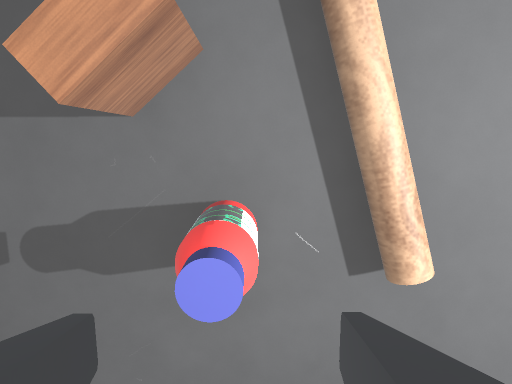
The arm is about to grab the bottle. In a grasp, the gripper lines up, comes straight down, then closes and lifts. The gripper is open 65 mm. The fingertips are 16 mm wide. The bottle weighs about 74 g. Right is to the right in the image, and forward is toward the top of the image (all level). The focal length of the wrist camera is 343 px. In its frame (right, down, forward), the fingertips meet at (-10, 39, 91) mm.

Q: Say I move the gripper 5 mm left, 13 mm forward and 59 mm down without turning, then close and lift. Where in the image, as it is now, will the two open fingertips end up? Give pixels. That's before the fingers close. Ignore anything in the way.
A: (144, 232) and (296, 231)

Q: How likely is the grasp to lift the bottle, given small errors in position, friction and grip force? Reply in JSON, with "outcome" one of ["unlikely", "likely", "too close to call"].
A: {"outcome": "unlikely"}

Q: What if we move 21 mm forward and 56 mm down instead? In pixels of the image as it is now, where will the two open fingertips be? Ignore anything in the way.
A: (153, 216) and (309, 216)

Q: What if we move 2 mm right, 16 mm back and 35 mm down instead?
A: (146, 326) and (319, 325)

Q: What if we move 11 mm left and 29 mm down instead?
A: (102, 291) and (287, 290)

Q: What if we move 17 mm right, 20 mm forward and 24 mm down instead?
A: (176, 241) and (376, 240)

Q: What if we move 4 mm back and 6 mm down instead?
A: (107, 341) and (334, 339)

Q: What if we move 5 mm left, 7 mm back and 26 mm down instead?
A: (119, 313) and (307, 312)

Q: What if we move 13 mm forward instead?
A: (92, 292) and (342, 291)

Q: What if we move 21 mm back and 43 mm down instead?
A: (149, 325) and (311, 325)
